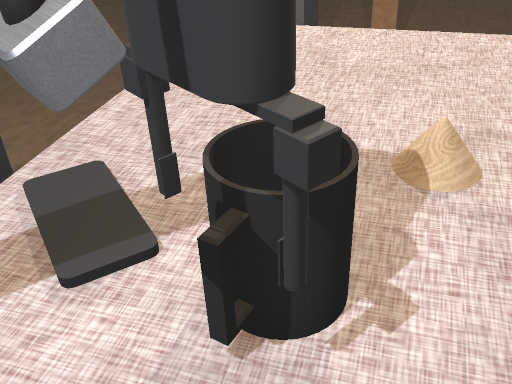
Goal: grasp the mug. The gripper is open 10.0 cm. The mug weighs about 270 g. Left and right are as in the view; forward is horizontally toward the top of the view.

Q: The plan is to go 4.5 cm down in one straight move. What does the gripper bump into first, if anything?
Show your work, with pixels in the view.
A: Path of the gripper's tip: (224, 233) to (229, 292)
Height above the table: 7.1 cm to 2.6 cm
Nothing is in the way.
Answer: Nothing
